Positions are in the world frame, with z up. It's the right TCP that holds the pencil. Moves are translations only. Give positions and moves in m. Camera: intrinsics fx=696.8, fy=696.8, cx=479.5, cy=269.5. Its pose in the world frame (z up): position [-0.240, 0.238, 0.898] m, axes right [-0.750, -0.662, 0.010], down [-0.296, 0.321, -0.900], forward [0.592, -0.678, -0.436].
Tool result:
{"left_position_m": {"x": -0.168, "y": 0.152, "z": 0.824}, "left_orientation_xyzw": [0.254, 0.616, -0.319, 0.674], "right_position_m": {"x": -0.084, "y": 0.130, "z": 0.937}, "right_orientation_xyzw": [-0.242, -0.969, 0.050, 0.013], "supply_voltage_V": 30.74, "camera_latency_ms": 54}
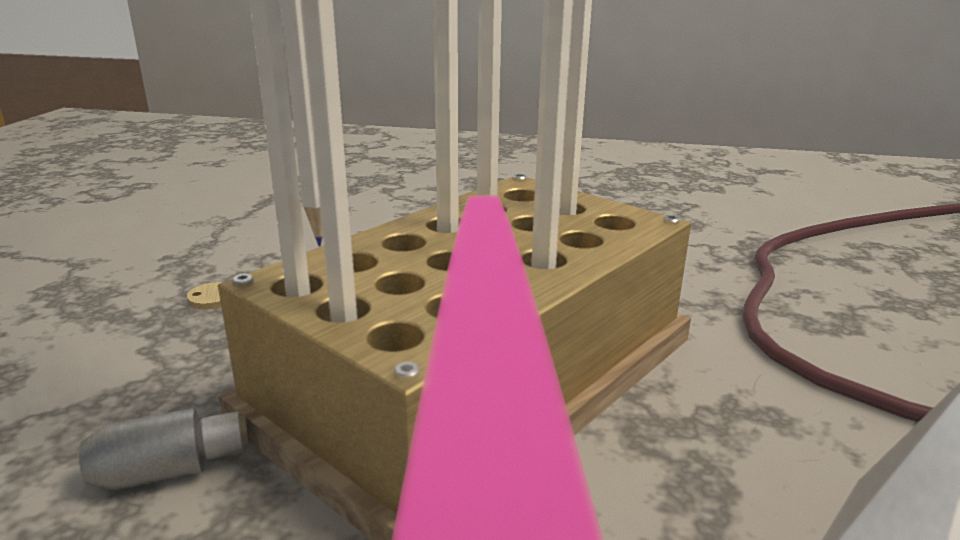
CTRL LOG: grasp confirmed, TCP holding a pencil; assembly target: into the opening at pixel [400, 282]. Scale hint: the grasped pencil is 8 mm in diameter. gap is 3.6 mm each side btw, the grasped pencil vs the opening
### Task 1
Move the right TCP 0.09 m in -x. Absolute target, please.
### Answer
{"x": -0.174, "y": 0.130, "z": 0.937}
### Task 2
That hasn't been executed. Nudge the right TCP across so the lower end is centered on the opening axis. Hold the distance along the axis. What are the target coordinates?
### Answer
{"x": -0.095, "y": 0.110, "z": 0.937}
